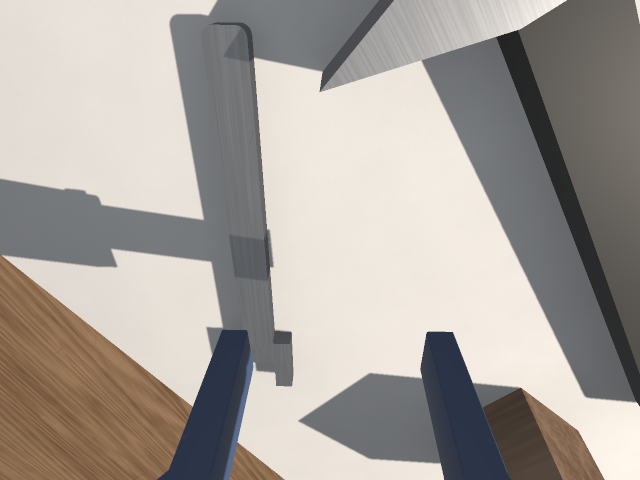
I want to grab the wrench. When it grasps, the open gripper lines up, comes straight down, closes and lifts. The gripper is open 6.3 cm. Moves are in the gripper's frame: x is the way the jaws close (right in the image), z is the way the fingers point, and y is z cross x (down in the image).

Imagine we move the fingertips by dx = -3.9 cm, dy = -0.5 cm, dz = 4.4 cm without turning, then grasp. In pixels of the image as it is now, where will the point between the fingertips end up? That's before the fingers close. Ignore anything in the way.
[251, 266]

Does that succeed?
Yes.

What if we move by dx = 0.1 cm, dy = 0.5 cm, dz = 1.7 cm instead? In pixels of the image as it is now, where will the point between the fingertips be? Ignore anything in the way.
[338, 327]
